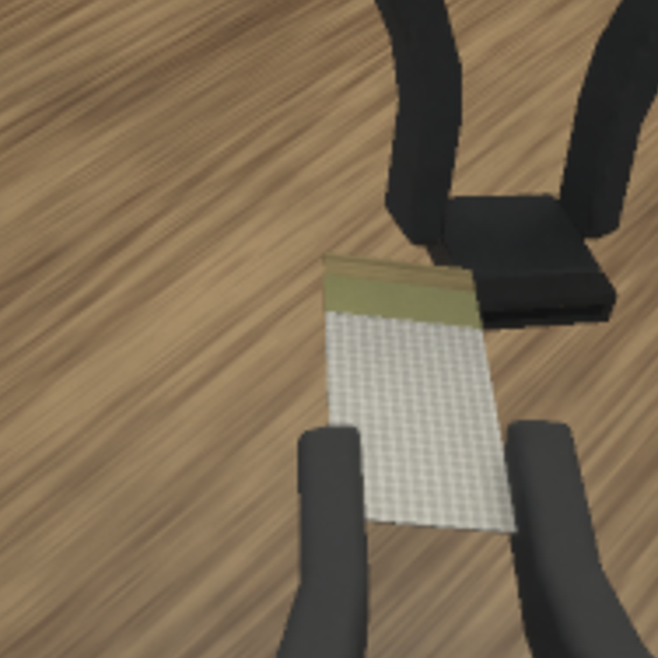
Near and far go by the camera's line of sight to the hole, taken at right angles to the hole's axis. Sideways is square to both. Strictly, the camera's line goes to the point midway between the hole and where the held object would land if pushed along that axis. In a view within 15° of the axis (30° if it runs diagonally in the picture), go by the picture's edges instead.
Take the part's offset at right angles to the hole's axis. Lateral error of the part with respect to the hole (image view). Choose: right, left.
Left

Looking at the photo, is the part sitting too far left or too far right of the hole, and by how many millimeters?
Too far left, 12.7 mm

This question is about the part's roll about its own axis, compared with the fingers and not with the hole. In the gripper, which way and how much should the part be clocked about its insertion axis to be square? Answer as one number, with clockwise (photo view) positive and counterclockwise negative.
-10°

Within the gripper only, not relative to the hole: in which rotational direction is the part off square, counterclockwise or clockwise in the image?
Clockwise

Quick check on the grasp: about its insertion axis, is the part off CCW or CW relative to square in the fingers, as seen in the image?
CW

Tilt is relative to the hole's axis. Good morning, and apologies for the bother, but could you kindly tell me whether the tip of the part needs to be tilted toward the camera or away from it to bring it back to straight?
Toward

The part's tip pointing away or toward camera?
away

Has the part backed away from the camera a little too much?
No

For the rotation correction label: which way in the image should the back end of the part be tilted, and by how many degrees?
Right, 11°

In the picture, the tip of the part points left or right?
right

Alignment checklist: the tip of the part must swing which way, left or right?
left
